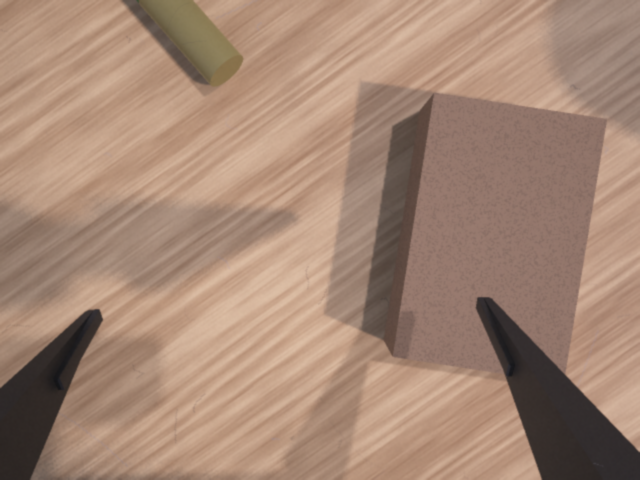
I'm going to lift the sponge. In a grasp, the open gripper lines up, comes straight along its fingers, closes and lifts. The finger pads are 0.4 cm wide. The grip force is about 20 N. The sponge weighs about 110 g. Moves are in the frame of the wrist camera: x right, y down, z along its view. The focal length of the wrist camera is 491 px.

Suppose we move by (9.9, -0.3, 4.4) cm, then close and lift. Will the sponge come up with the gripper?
No.

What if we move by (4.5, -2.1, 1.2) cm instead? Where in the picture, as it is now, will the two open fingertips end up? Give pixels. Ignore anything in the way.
(268, 237) and (613, 226)

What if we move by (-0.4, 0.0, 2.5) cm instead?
(123, 302) and (439, 292)
